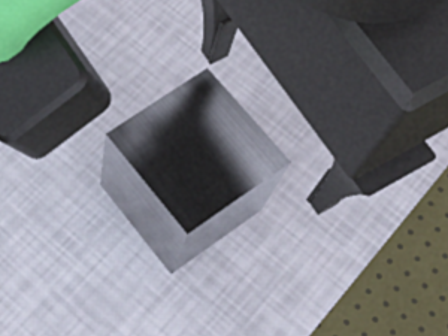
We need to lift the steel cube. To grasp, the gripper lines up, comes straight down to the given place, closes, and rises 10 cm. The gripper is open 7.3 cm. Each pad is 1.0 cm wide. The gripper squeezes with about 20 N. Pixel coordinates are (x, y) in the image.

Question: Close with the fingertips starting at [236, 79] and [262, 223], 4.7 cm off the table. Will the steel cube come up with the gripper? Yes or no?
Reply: No
